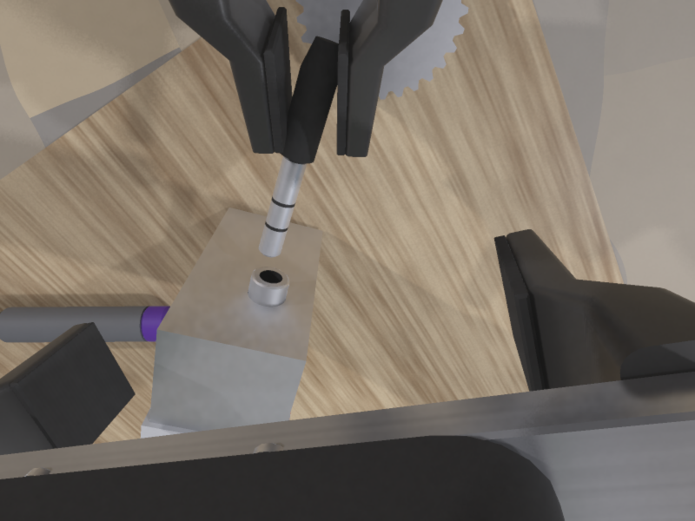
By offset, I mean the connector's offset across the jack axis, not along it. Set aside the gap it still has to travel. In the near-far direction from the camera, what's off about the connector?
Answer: It's too far from the camera.
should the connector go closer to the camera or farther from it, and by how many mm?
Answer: closer to the camera, 5.0 mm
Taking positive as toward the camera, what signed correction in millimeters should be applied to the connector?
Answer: +5.0 mm
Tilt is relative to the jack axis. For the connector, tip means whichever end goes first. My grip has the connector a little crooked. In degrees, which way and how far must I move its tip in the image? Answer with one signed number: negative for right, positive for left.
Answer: -3°
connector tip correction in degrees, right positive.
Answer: 3
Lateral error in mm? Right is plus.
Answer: -2.1 mm
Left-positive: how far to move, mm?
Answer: -2.1 mm
